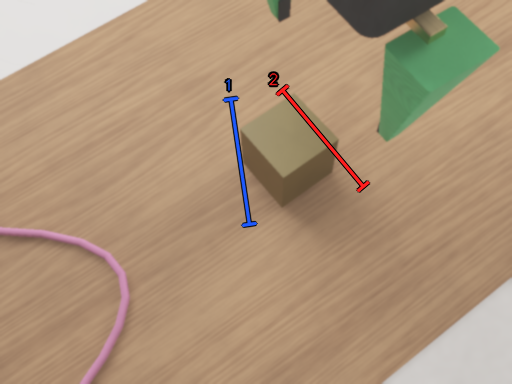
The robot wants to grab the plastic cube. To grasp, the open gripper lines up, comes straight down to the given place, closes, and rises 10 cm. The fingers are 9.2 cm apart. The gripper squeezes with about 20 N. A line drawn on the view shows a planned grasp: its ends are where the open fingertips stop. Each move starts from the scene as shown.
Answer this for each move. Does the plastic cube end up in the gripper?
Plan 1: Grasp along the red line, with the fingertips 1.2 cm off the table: No.
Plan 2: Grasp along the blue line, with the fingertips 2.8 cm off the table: No.
